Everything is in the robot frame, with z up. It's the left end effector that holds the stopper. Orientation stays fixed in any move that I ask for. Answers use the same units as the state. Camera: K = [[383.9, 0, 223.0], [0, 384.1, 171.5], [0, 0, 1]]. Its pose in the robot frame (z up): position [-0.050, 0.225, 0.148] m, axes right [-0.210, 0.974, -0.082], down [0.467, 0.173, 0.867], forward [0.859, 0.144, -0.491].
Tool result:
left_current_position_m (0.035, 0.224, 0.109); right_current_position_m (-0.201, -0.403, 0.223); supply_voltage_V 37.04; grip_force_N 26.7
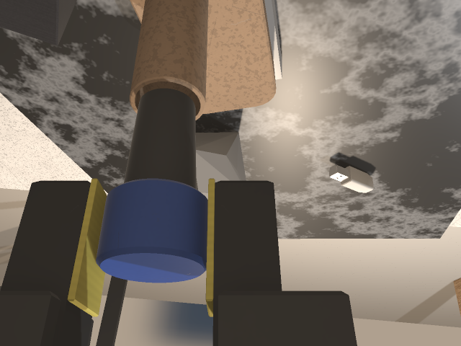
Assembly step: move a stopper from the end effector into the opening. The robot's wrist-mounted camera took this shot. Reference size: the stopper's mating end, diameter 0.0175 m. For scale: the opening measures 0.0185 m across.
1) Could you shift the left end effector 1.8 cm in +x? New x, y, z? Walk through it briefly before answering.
Now at (0.035, 0.224, 0.109)
Move by (0.018, 0.000, 0.000)
x: 0.035 + 0.018 = 0.053
y: 0.224 + 0.000 = 0.224
z: 0.109 + 0.000 = 0.109
So: (0.053, 0.224, 0.109)
